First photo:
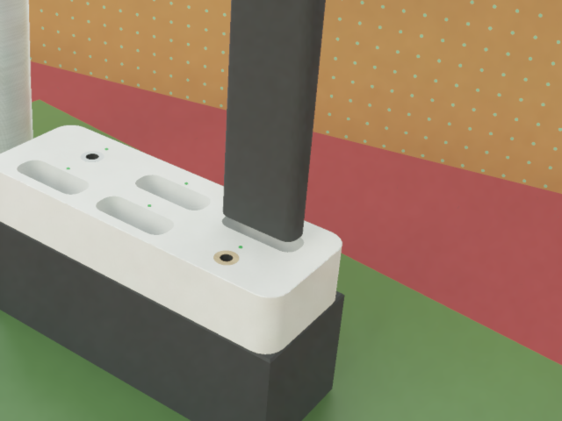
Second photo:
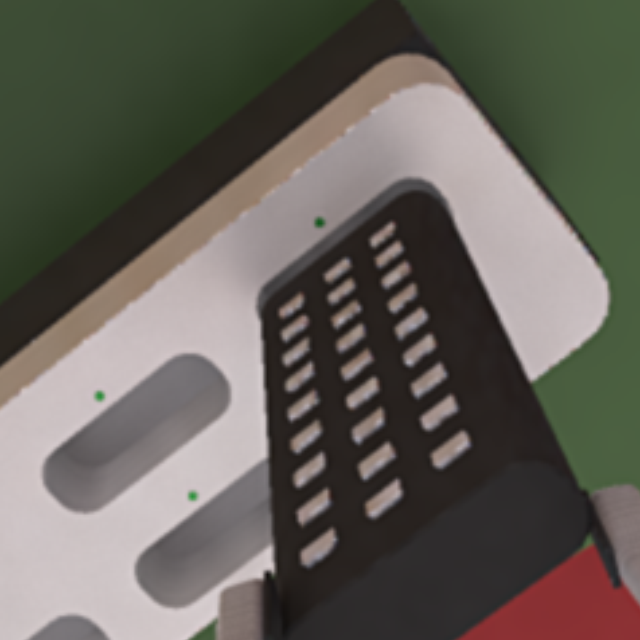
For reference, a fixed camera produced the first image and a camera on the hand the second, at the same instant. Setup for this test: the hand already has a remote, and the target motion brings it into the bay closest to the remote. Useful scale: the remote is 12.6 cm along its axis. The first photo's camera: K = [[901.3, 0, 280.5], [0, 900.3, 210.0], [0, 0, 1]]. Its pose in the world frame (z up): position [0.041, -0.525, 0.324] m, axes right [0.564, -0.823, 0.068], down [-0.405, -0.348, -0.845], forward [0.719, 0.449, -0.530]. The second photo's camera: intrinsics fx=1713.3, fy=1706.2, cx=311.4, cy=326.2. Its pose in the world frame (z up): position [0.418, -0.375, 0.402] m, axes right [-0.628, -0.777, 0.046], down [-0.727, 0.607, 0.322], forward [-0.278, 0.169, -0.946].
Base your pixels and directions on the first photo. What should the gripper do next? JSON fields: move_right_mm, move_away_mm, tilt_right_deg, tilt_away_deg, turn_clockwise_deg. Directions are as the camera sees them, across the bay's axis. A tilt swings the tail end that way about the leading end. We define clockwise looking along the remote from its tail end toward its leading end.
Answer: {"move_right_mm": 0.4, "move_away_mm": 0.3, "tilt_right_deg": 0, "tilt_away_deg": 0, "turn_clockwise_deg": 0}
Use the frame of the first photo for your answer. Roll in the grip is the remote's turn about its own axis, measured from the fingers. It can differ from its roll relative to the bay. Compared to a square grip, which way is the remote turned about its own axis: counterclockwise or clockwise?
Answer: Counterclockwise
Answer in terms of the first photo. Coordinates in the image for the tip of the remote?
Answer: [262, 222]
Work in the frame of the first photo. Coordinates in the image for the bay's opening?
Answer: [262, 231]
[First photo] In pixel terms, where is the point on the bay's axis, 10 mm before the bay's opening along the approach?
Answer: [263, 213]
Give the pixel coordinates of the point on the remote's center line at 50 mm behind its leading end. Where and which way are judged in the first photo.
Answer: [268, 125]
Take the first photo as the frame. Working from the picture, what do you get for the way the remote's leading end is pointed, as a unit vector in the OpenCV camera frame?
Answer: [-0.07, 0.85, 0.53]
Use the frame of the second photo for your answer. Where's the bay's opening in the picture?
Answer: [354, 263]
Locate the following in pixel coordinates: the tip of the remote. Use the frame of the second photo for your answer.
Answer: [357, 273]
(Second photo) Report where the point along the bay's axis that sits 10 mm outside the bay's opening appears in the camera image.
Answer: [358, 279]
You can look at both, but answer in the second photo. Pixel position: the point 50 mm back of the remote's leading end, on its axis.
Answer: [379, 366]
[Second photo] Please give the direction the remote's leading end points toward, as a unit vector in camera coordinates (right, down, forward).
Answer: [-0.05, -0.32, 0.95]
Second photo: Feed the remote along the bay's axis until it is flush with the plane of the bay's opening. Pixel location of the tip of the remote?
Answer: [355, 266]
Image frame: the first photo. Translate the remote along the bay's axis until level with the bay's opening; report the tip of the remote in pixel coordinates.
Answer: [261, 231]
